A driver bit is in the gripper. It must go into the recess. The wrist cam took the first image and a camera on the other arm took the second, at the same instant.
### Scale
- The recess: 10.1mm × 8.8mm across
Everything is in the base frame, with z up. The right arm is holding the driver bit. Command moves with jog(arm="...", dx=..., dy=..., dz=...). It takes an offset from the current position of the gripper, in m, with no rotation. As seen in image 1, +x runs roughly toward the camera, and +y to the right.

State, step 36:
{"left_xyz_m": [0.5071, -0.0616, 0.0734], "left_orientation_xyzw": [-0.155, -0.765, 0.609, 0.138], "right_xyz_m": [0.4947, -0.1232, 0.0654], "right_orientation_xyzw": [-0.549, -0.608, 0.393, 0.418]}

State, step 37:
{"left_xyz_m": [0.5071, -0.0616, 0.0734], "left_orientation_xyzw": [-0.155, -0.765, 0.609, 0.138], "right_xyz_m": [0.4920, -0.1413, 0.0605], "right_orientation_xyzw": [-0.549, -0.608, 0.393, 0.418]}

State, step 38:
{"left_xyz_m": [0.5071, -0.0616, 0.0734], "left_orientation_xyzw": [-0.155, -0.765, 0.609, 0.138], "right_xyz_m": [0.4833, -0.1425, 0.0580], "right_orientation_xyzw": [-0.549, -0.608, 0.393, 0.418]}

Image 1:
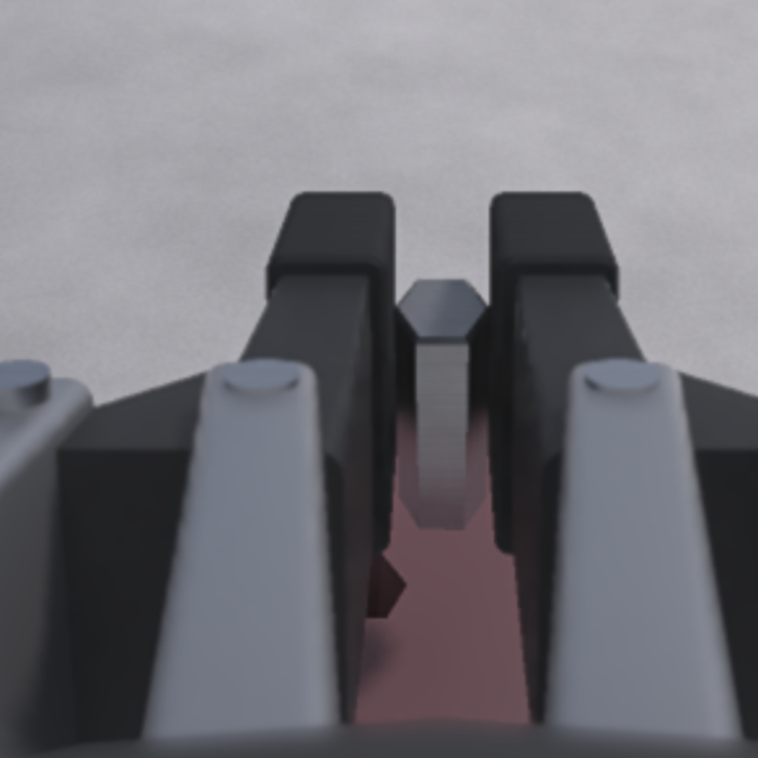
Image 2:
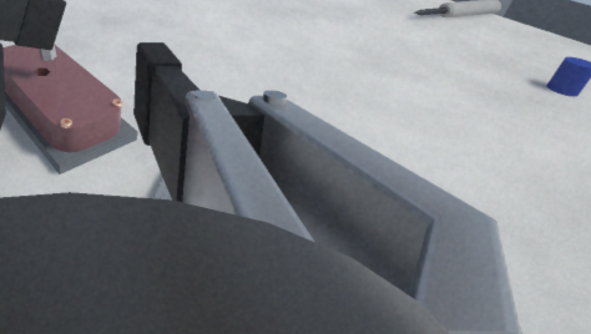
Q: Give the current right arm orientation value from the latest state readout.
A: [-0.549, -0.608, 0.393, 0.418]

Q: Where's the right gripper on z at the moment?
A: 0.0580 m

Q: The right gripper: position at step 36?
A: [0.4947, -0.1232, 0.0654]

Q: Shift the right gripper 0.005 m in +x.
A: jog(arm="right", dx=0.0050, dy=0.0000, dz=0.0000)

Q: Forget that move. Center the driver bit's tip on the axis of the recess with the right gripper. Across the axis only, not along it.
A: jog(arm="right", dx=0.0012, dy=-0.0078, dz=0.0000)
